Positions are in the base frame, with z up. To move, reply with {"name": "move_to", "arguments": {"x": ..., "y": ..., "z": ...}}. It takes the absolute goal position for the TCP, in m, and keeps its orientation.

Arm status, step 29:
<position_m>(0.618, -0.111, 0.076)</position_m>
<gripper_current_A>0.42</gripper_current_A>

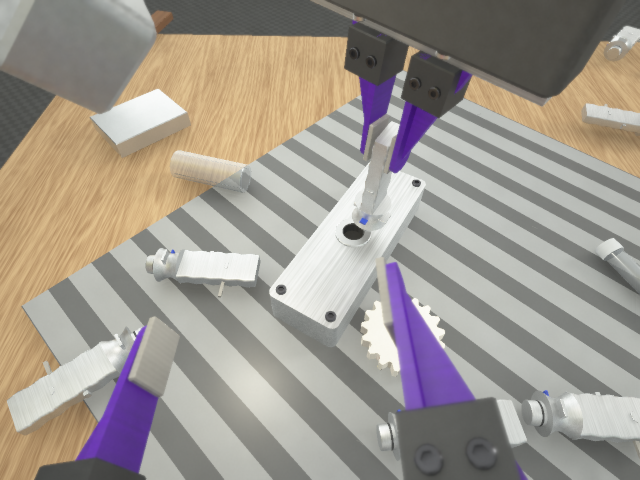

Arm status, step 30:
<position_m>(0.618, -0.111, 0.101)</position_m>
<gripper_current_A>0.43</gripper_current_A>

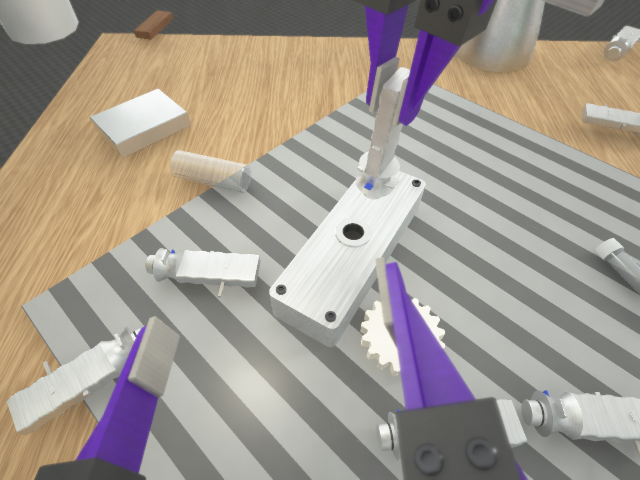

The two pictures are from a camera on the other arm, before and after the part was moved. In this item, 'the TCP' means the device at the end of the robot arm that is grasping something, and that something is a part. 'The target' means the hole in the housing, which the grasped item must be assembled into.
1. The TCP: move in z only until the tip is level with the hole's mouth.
{"name": "move_to", "arguments": {"x": 0.618, "y": -0.111, "z": 0.071}}
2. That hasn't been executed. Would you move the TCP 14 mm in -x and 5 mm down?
{"name": "move_to", "arguments": {"x": 0.604, "y": -0.111, "z": 0.096}}
